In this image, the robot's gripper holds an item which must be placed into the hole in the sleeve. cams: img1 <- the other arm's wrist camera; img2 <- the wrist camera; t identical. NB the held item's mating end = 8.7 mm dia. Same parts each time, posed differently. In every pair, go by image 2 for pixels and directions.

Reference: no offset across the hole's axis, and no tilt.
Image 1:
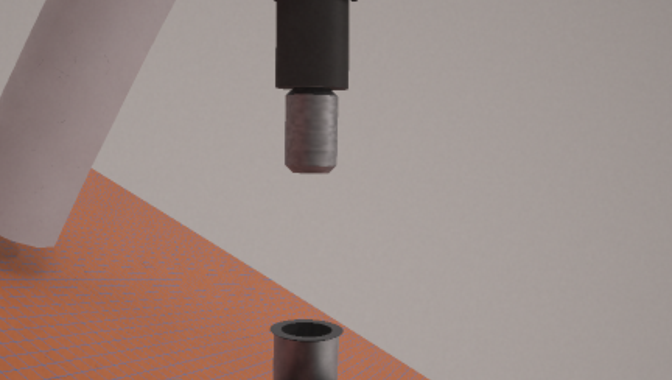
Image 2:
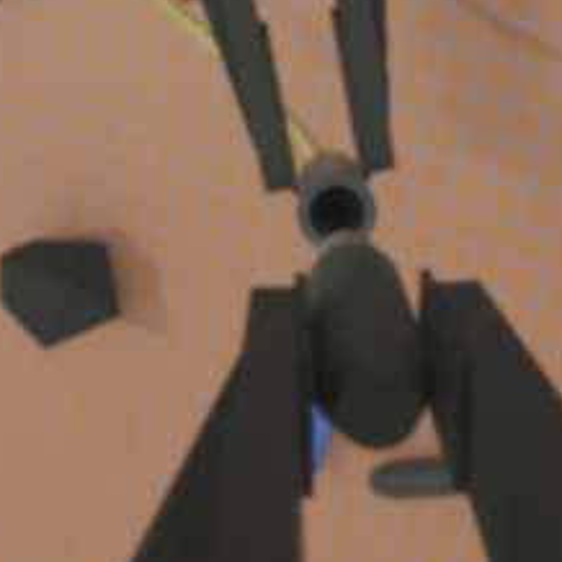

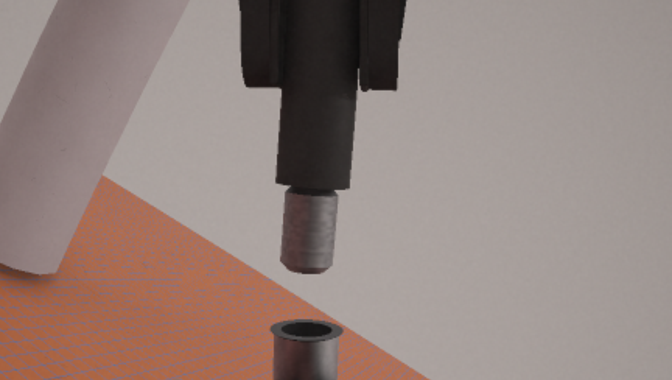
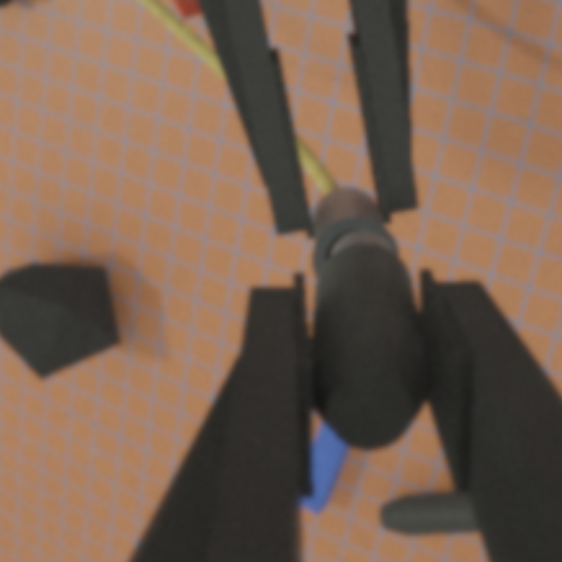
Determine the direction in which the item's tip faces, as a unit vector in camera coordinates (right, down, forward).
[0.07, -0.17, 0.98]
